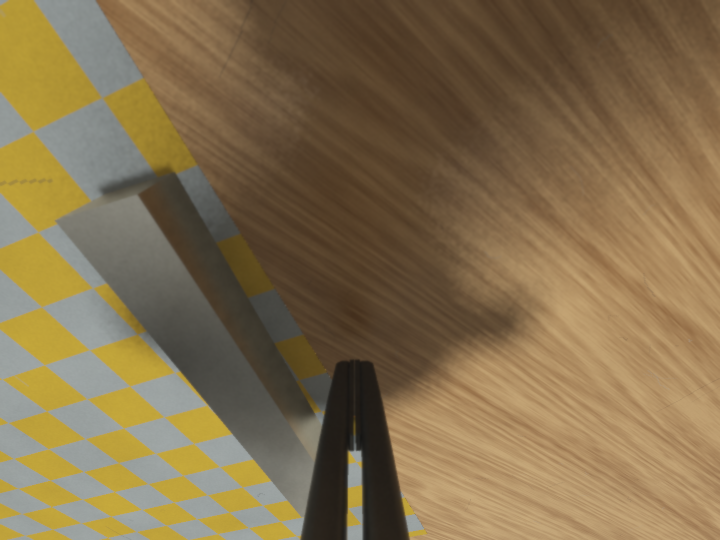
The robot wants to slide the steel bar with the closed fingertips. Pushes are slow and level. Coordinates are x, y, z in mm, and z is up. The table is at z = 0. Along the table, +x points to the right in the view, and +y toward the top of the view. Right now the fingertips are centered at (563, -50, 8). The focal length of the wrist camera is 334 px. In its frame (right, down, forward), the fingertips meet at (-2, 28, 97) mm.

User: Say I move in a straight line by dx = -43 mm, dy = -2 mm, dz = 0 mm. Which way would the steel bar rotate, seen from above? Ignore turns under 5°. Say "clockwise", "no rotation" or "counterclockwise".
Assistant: counterclockwise

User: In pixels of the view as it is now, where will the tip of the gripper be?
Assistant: (206, 373)

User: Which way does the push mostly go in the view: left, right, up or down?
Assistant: left

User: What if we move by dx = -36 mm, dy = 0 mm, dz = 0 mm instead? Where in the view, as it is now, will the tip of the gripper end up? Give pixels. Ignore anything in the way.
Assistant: (231, 368)

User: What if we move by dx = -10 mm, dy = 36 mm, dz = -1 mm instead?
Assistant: (309, 257)
